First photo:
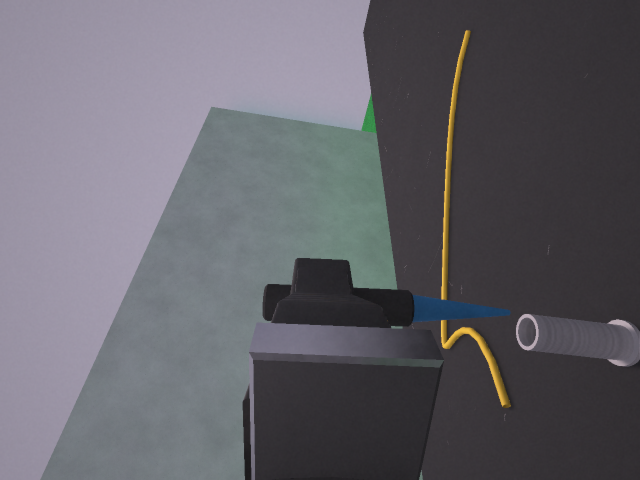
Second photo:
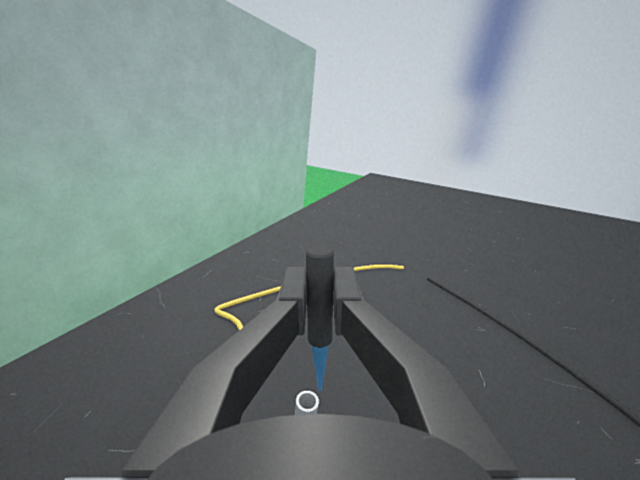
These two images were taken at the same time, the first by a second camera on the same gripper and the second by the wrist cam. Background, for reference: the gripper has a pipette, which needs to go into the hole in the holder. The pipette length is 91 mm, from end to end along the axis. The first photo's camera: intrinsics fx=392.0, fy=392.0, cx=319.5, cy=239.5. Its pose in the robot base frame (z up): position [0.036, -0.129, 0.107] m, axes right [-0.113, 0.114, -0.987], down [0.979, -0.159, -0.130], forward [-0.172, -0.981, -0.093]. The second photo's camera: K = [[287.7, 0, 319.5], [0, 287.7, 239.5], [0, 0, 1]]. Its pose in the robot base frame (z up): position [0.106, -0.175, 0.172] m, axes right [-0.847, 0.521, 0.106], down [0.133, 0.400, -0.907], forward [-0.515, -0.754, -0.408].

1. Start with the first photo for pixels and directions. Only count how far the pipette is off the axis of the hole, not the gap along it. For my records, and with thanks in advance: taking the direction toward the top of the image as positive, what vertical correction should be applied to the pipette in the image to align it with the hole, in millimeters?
-6.3 mm
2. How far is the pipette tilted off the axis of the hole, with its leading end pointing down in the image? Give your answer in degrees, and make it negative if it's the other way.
-4.2
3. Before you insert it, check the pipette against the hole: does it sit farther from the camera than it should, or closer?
Closer
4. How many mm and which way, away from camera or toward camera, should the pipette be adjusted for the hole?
2.4 mm away from the camera.
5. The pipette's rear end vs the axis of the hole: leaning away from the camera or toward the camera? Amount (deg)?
Away, 4.9 degrees
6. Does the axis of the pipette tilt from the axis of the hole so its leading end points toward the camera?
Yes
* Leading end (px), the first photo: x=509, y=312
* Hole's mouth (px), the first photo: x=526, y=331
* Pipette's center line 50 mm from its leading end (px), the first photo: x=375, y=306
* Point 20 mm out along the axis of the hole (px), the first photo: x=476, y=326
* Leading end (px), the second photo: x=320, y=389
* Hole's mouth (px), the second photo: x=307, y=400
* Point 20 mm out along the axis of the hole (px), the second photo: x=310, y=377
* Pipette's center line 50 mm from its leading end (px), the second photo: x=320, y=320
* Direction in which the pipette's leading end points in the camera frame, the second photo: [0.00, 0.93, 0.38]
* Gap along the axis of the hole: 8.9 mm
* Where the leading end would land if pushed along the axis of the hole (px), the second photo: x=318, y=399
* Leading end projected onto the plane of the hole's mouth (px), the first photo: x=531, y=315
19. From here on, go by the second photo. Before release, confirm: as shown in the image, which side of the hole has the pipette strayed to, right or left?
Right
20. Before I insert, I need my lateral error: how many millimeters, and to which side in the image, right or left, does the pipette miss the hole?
6.5 mm, right
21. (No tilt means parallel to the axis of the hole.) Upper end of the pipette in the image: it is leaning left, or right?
left
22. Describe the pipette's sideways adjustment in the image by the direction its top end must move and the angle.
Right, 6.3°
